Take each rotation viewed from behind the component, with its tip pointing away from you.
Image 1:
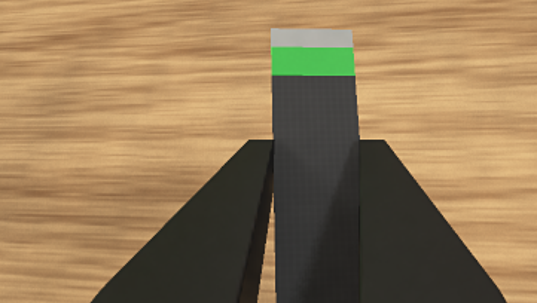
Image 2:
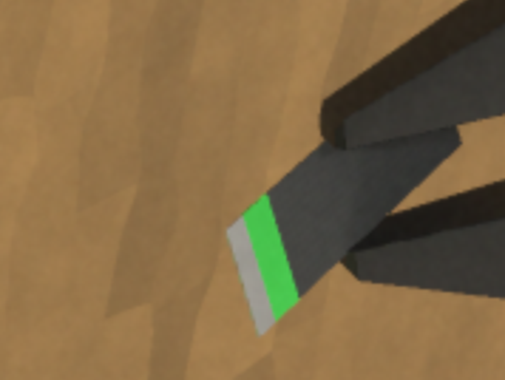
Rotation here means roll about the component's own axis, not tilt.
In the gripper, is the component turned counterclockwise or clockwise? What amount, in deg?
clockwise, 10°
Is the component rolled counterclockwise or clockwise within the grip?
clockwise
